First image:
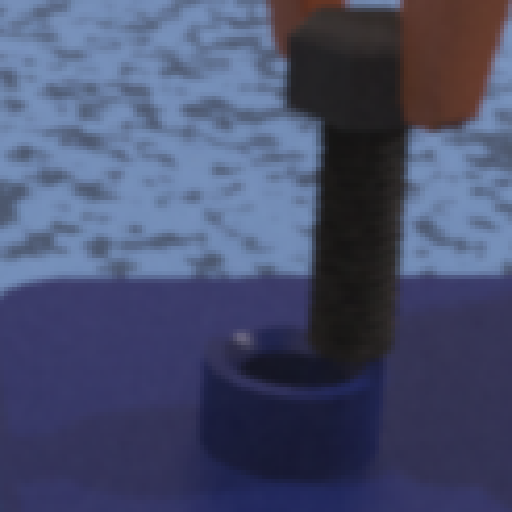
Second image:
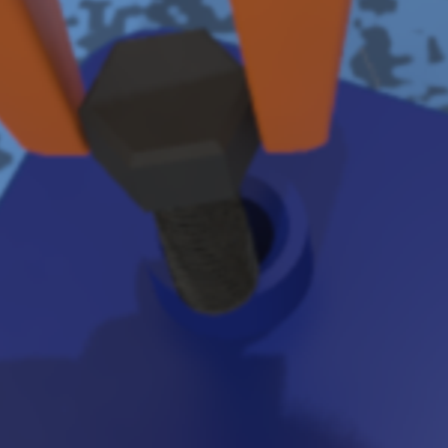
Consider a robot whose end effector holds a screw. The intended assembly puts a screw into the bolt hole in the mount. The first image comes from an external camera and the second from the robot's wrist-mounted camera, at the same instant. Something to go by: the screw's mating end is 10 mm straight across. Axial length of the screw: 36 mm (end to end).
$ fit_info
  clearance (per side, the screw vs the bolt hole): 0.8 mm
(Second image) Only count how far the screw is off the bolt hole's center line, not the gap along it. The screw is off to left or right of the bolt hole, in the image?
Left
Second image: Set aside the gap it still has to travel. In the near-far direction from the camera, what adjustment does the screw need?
Move it farther from the camera.
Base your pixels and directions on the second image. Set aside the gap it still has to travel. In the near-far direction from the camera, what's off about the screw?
It's too near the camera.
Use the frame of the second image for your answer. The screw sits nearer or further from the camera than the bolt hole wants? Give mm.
Nearer, 7 mm.
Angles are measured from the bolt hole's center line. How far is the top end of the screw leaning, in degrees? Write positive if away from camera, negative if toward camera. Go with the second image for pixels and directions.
+2.2°
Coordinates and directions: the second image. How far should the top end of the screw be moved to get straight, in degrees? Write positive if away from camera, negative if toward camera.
-2.2°
